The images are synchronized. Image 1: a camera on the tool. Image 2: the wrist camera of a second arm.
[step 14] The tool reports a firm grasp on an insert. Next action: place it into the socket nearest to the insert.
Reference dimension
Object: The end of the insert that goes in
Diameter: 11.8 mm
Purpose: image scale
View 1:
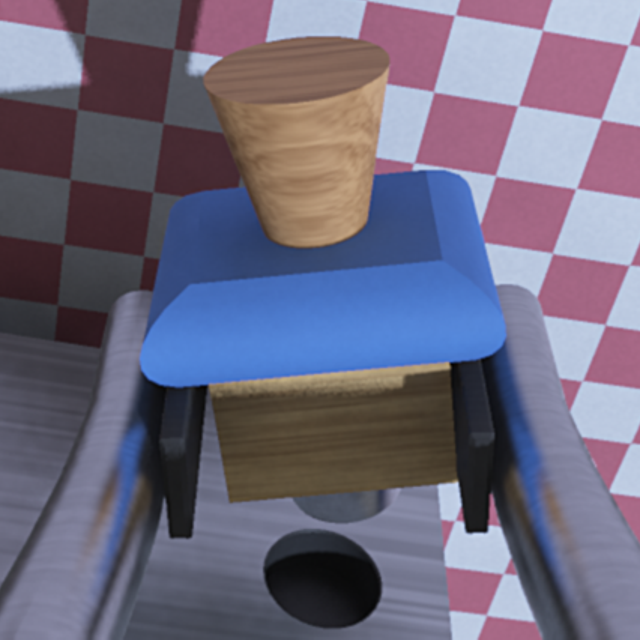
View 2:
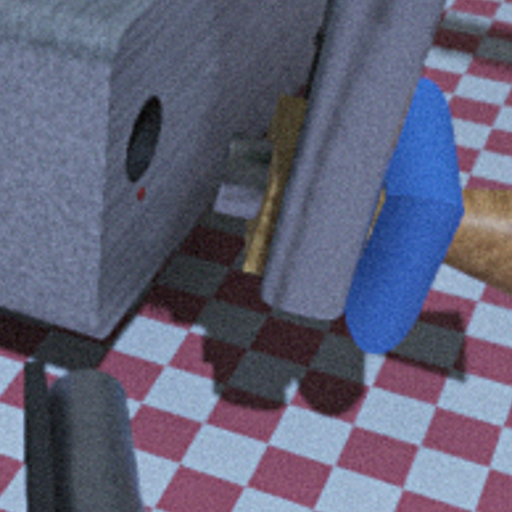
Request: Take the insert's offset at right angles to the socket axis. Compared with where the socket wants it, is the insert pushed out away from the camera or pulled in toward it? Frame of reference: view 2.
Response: Pushed out

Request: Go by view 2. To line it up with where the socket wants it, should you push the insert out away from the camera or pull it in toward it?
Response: Pull in

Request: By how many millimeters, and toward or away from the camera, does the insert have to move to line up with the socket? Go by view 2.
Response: 1.1 mm toward the camera.

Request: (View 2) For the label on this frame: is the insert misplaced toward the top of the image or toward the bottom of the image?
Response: Bottom

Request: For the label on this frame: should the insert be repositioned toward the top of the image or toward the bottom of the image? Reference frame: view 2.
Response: Top

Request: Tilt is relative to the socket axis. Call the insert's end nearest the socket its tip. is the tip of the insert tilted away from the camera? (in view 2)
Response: no
